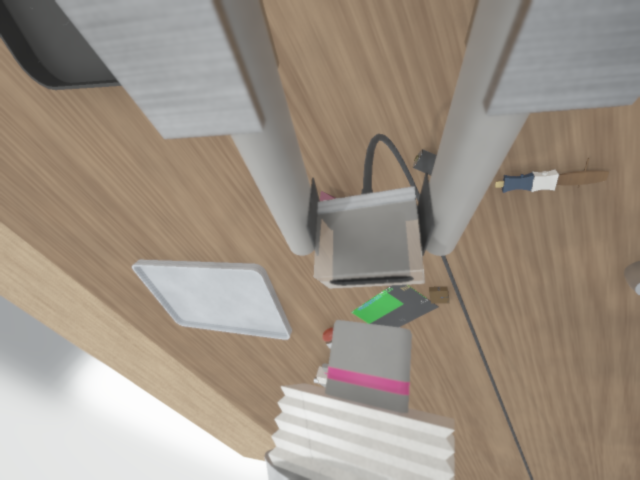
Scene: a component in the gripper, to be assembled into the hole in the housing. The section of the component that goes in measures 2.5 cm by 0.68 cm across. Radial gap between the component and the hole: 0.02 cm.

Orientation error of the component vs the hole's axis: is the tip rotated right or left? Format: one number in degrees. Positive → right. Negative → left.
+7
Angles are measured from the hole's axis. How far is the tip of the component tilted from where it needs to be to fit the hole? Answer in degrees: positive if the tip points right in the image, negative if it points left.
+7°
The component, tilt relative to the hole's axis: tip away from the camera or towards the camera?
Towards
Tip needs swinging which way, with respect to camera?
Away from the camera.
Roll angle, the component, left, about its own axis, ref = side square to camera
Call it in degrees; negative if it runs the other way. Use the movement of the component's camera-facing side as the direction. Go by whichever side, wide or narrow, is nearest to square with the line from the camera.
+14
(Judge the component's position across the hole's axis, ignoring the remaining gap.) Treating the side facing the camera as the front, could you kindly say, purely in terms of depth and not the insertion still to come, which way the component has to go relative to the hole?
Toward the front
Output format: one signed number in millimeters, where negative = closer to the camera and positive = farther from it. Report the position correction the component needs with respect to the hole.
-5
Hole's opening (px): [369, 280]
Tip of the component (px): [371, 325]
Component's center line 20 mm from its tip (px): [365, 393]
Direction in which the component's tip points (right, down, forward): [0.16, -0.93, 0.33]
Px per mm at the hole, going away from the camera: 0.8
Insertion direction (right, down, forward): [0.04, -0.92, 0.38]
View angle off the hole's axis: 75°
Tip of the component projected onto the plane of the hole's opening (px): [370, 284]
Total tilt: 7°
